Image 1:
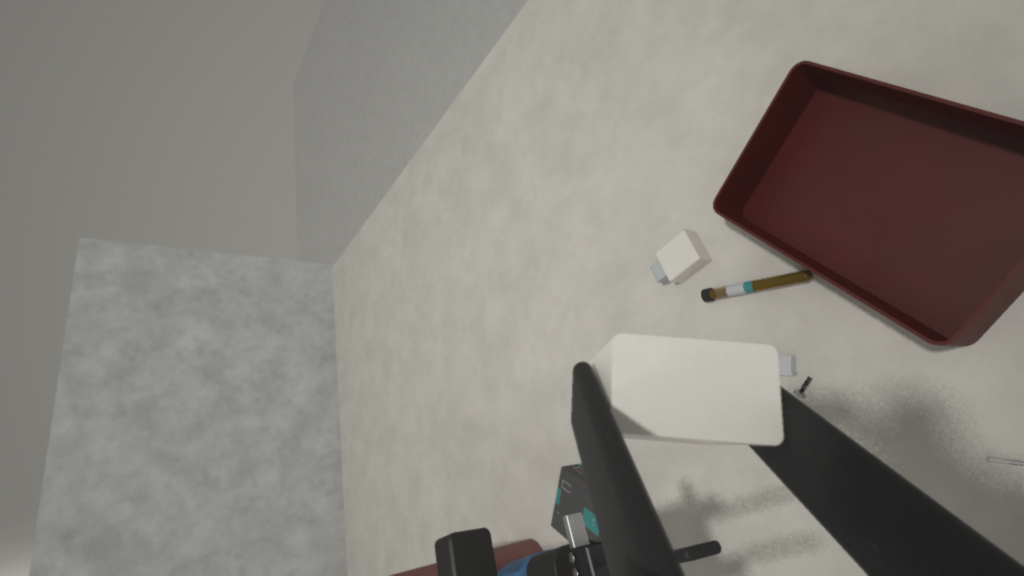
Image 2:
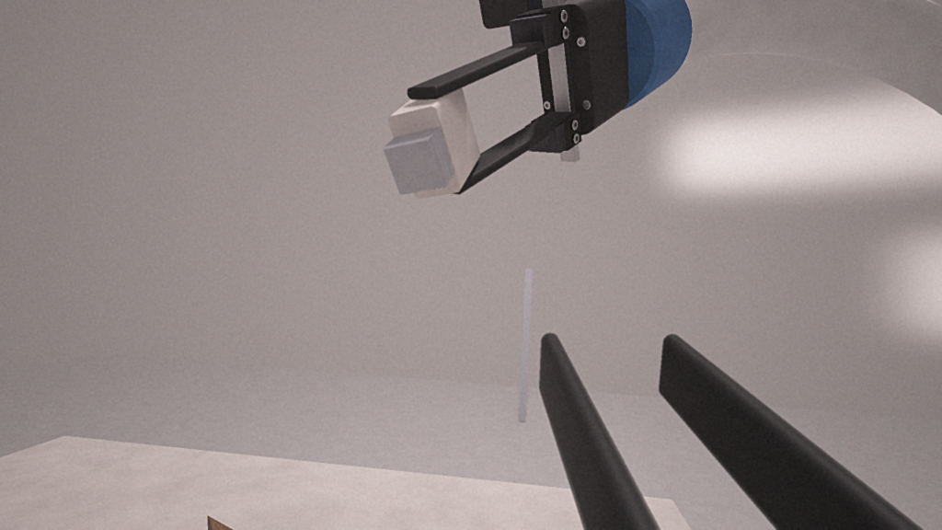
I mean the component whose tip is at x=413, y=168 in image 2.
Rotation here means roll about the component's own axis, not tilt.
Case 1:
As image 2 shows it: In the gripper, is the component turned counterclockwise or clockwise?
Counterclockwise
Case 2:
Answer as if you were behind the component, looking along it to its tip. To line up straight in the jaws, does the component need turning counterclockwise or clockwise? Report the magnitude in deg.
Counterclockwise, 4°
